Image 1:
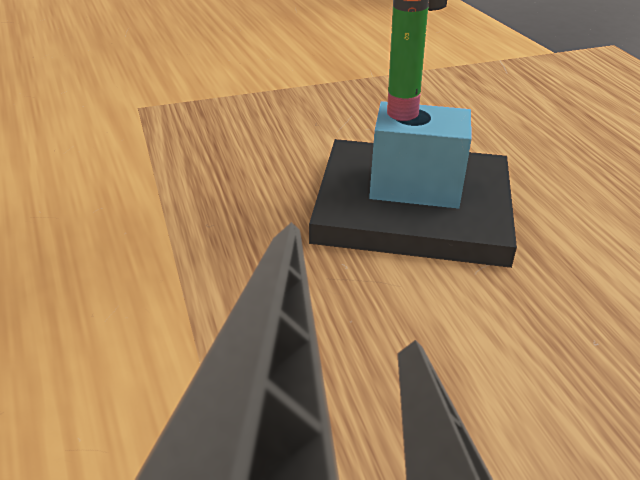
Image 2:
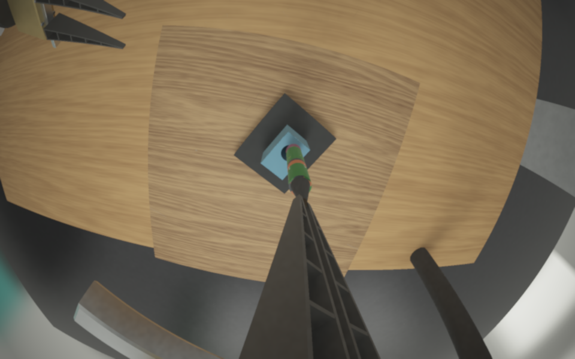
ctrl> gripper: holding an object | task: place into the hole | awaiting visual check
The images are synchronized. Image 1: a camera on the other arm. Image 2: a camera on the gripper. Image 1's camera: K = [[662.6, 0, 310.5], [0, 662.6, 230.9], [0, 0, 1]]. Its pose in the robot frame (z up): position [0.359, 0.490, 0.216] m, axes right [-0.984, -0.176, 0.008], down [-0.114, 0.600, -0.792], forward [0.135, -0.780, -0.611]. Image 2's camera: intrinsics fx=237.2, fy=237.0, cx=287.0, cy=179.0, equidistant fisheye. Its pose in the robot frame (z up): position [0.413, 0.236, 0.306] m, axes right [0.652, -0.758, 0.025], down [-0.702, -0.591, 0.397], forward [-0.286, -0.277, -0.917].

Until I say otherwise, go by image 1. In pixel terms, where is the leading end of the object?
(402, 114)
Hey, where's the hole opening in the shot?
(412, 116)
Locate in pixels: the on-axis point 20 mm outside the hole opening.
(416, 80)
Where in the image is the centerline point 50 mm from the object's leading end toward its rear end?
(409, 19)
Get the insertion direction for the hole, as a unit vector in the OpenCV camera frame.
[-0.01, 0.79, 0.61]
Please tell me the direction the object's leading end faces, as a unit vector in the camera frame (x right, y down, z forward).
[0.02, 0.78, 0.62]
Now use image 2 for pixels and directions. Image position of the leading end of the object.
(293, 150)
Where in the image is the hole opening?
(289, 153)
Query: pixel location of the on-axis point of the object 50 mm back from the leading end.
(296, 164)
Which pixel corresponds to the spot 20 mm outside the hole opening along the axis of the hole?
(290, 159)
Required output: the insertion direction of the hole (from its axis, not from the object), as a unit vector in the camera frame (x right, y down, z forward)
[-0.03, -0.40, 0.92]
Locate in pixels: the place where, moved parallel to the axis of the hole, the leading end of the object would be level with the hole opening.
(293, 150)
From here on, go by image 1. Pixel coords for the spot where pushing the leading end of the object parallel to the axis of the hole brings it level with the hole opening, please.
(402, 114)
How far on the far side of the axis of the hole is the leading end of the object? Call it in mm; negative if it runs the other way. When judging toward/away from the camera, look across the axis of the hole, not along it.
1.3
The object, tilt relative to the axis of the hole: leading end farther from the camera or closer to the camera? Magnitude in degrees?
Farther, 1 deg
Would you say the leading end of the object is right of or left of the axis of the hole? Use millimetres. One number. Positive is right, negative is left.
-5.0
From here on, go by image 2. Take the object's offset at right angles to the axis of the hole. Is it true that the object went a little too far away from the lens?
No
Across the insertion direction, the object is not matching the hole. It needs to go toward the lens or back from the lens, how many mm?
Back from the lens, 2.4 mm.
